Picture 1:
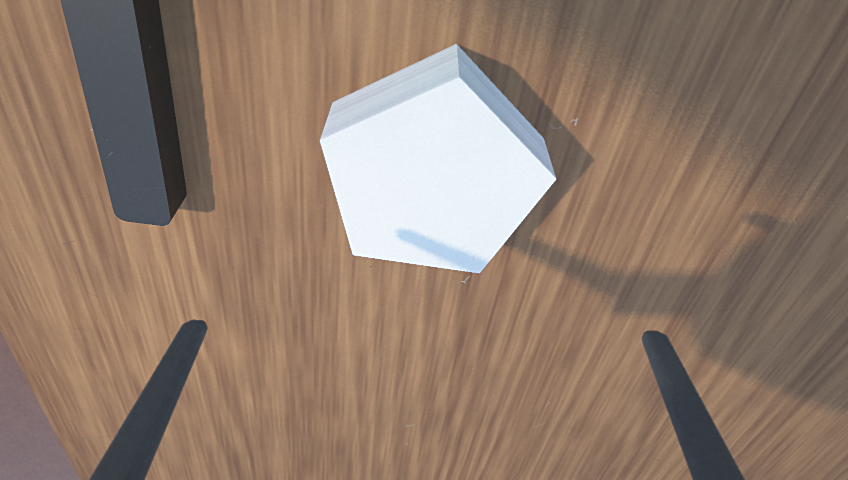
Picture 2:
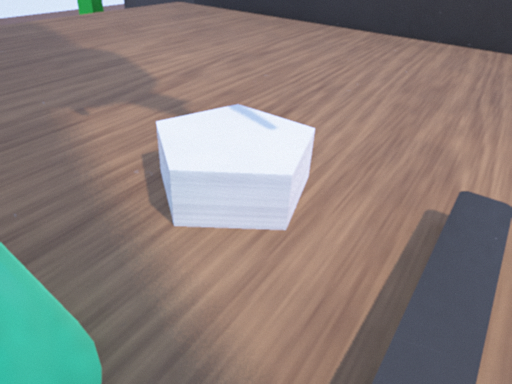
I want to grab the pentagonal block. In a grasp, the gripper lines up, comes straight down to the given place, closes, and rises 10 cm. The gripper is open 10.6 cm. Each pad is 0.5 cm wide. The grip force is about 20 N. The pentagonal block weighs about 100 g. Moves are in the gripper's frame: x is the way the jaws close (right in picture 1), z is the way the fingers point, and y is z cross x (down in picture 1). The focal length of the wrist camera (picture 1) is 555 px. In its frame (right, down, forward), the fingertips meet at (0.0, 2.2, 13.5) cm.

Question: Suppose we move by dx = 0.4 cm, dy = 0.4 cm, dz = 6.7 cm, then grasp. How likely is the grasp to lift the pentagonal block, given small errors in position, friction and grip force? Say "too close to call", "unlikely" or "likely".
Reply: too close to call
